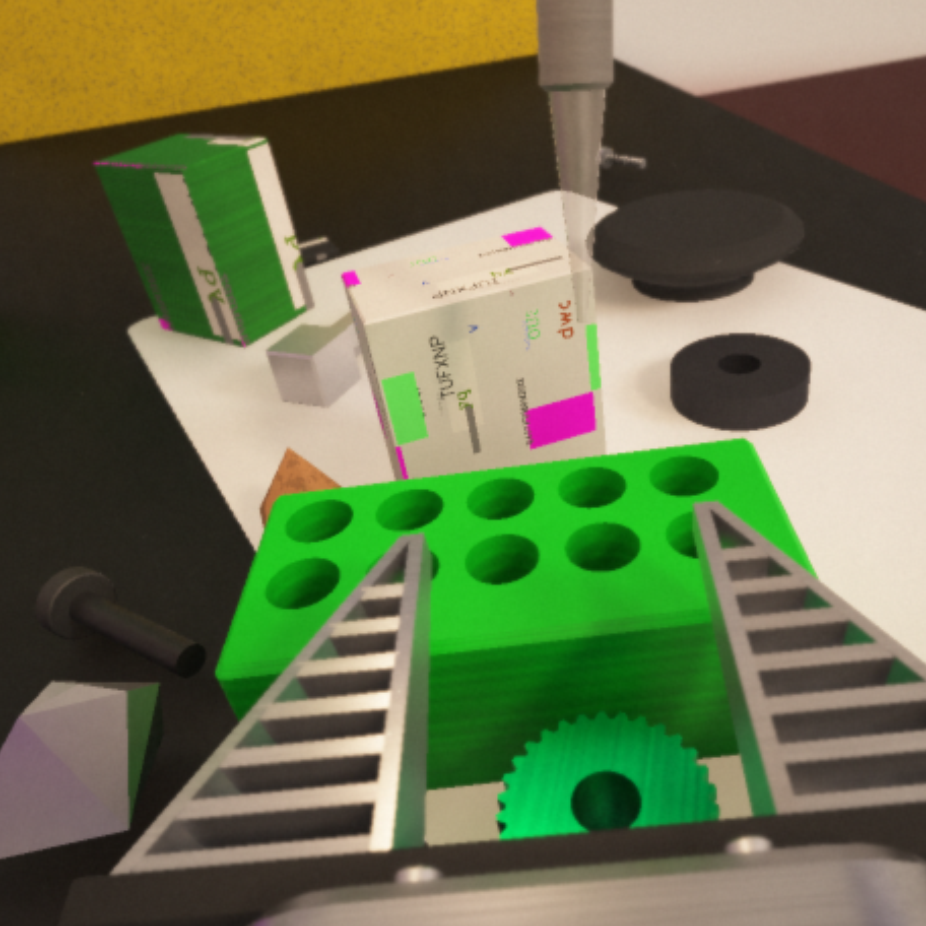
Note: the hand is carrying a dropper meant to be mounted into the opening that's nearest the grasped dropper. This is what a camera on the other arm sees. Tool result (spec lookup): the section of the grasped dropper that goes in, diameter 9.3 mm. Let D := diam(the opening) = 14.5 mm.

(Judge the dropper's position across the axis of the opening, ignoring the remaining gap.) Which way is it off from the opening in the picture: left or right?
Right
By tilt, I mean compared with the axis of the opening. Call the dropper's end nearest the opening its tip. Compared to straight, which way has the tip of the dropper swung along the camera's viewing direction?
Toward the camera
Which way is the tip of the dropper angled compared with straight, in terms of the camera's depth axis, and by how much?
Toward the camera, 10°
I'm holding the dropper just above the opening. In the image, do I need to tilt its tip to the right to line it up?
Yes
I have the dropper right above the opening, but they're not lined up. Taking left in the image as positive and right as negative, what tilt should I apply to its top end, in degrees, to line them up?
4°
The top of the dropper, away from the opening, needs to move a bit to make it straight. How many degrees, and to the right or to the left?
4° to the left
